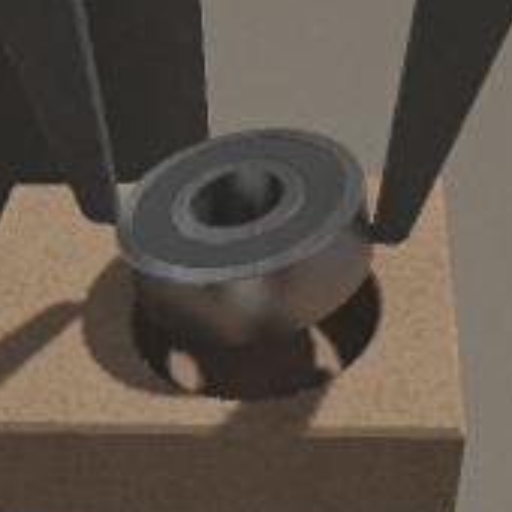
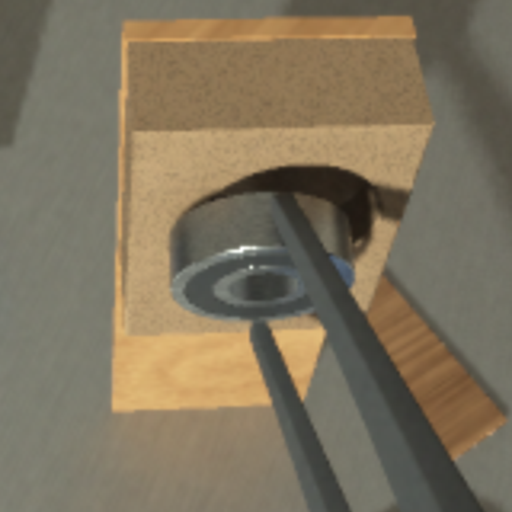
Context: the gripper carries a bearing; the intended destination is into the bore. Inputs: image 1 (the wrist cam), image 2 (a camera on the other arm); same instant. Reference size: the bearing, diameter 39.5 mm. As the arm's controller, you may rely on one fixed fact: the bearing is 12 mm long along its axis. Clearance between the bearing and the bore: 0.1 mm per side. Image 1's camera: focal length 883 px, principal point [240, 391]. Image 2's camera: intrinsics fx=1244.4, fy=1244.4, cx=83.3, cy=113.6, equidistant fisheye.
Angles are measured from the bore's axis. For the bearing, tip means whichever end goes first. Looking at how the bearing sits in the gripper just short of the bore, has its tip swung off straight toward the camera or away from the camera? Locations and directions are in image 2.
Its tip has swung 7° toward the camera.
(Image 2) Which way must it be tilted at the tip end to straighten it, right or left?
left
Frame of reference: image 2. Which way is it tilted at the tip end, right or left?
right
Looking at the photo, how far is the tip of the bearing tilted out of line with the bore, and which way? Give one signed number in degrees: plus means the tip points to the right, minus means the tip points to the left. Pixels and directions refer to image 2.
3°
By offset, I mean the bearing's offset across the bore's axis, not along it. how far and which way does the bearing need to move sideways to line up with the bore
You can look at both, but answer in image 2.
7.3 mm right
